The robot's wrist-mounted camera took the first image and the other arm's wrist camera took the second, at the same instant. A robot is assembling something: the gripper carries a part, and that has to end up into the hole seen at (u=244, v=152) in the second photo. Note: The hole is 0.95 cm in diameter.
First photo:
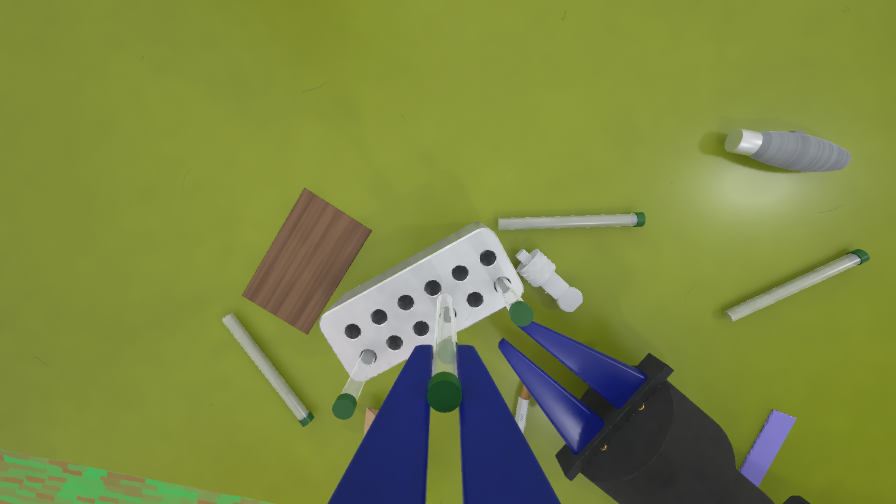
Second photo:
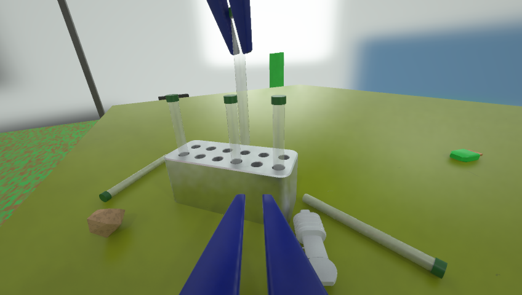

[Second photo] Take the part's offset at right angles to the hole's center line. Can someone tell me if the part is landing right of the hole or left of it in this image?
It's landing right of it.
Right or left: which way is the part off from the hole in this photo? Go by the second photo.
It's off to the right.
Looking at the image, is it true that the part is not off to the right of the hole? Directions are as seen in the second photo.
No
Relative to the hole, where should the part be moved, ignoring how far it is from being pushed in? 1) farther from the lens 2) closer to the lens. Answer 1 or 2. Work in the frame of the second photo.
1
